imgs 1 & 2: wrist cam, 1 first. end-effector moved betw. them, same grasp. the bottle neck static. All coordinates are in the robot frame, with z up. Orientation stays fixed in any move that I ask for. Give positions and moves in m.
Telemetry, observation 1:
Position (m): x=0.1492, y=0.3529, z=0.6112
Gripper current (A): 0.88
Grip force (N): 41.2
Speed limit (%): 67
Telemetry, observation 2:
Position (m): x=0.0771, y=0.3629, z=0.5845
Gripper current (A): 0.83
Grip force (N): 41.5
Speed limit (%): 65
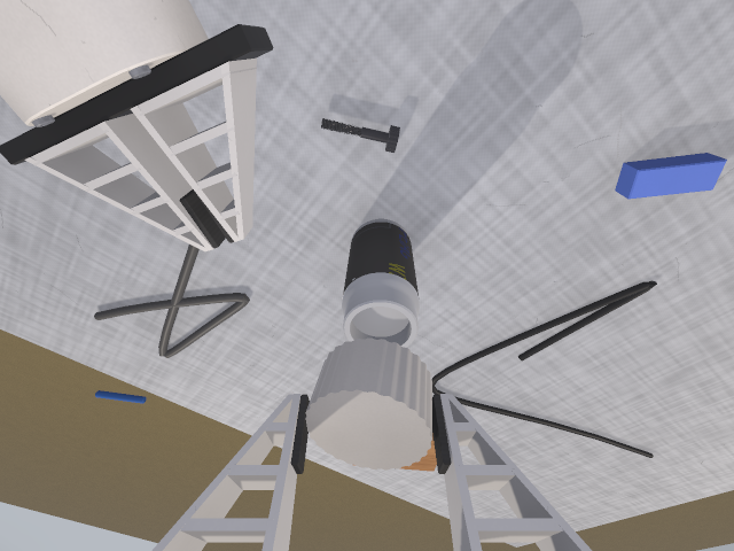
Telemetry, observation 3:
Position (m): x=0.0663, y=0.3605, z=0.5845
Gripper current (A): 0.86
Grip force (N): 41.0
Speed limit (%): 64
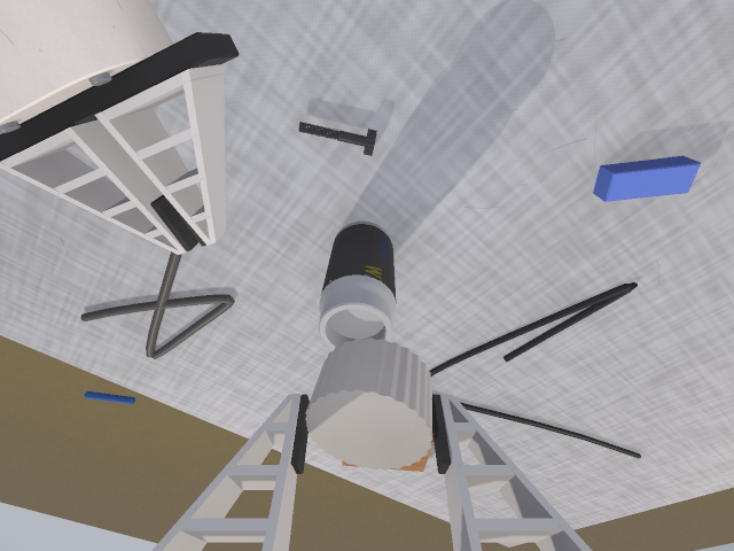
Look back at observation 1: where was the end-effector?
x=0.1492, y=0.3529, z=0.6112

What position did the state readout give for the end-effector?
x=0.0663, y=0.3605, z=0.5845
